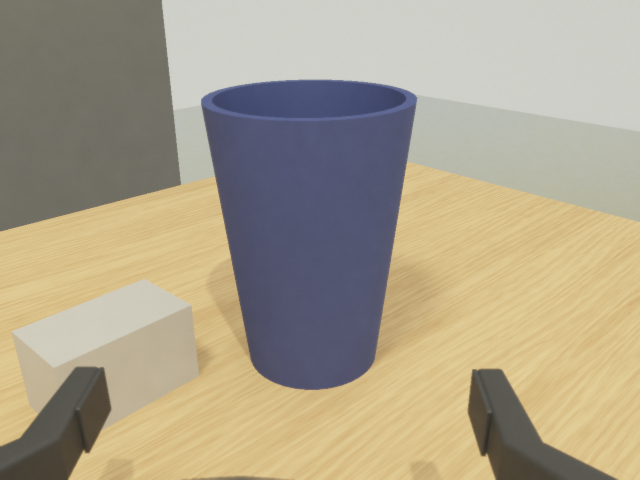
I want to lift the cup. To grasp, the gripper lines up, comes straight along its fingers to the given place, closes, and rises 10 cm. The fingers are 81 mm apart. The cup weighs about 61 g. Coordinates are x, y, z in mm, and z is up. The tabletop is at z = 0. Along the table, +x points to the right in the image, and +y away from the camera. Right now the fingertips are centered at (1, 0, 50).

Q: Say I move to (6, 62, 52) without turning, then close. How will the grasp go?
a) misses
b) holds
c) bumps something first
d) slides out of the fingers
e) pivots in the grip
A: d

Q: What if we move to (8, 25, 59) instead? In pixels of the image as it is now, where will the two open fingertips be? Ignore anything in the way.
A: (160, 297) and (477, 298)

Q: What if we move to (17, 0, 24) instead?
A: (187, 475) and (524, 478)
